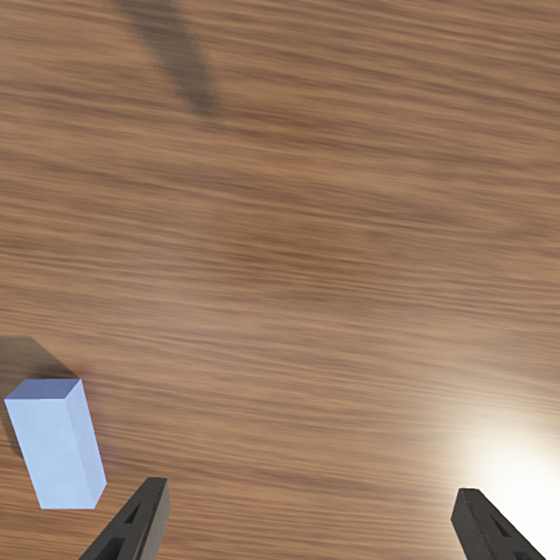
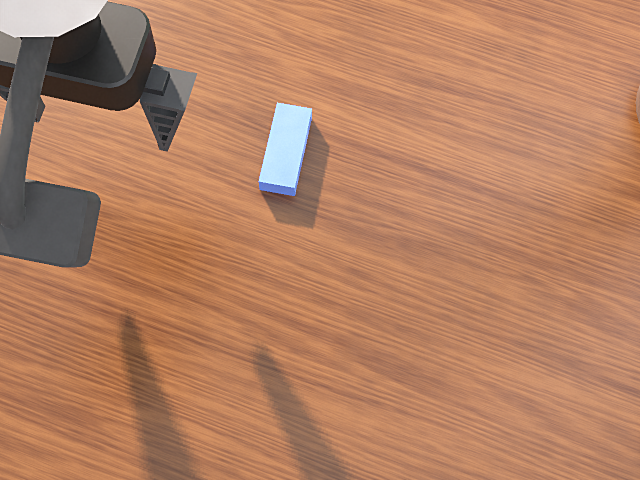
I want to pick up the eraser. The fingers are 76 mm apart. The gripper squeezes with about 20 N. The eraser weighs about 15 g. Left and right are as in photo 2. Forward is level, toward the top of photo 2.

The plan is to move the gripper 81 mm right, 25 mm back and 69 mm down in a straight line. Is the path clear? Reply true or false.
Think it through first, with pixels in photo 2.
Path of the gripper's tip: [101, 127] to [241, 211]
Height above the table: 61 mm to -7 mm
After 99 mm, a finger hits the table at [170, 199].
Answer: false
